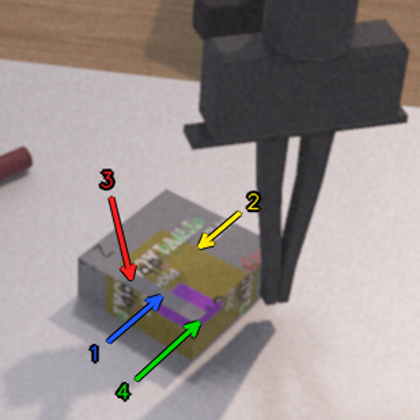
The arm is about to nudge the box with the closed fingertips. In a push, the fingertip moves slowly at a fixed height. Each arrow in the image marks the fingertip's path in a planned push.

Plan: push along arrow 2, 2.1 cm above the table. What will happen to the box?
It slides along with almost no turn.
